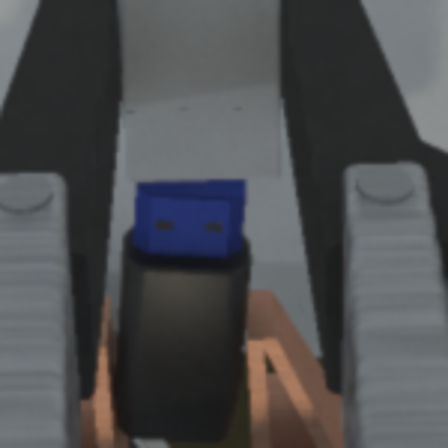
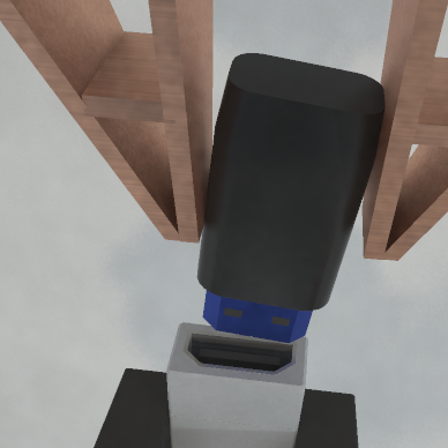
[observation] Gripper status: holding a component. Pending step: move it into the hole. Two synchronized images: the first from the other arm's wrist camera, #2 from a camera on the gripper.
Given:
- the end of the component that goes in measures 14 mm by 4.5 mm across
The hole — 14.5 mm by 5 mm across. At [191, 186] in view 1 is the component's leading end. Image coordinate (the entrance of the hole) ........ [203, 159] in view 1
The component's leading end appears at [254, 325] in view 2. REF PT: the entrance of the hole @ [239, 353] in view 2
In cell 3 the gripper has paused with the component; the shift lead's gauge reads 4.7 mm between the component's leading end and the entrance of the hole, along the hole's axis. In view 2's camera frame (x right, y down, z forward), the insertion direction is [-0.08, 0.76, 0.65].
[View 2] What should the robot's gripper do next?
Swing the component's tail end 5 degrees left, pivoting on its tip. Move the component 2 mm left and 1 mm toward the camera. Then guide it straight in.
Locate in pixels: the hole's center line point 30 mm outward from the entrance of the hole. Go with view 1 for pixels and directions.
[209, 355]
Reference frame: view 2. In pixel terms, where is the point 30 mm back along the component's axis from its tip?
[295, 139]
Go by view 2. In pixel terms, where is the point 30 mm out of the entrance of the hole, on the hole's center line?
[250, 177]
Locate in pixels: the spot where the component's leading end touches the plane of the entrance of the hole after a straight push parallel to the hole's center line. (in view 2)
[252, 347]
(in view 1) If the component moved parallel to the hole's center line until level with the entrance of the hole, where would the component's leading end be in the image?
[190, 153]
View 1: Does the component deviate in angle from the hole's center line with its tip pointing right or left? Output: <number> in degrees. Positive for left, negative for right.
-5
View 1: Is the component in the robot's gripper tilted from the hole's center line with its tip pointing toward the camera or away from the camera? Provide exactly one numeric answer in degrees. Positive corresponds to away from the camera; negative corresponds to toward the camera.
0
